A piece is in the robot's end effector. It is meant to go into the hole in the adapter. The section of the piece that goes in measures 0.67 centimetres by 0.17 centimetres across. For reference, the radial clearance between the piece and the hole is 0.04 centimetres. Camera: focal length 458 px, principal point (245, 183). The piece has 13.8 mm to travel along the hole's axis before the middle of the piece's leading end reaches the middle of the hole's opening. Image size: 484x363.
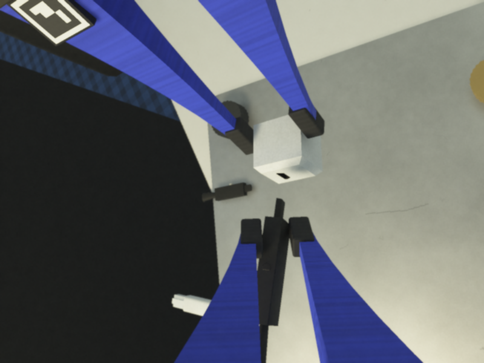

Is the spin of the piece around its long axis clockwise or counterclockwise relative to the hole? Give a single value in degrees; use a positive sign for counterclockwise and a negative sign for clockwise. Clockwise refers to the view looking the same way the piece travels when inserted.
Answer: -15
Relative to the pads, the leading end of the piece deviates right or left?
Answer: right
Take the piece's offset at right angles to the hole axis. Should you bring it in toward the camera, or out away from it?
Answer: Out away from it
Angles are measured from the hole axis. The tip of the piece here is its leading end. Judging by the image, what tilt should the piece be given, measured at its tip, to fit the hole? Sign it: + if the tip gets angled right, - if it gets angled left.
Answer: -9°
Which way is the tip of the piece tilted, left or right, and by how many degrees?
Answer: Right, 9 degrees
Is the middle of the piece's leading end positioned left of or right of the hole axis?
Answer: left
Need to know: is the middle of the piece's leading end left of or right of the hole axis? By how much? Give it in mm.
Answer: left, 1.1 mm
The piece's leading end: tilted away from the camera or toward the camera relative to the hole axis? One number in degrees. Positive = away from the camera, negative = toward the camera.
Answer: -4
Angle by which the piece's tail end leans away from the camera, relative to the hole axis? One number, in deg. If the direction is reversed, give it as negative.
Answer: 4
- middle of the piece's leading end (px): (281, 200)
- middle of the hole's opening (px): (283, 175)
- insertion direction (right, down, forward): [0.01, -0.94, 0.35]
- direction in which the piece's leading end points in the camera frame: [0.15, -0.95, 0.26]
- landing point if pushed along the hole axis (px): (280, 163)
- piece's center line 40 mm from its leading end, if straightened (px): (283, 322)
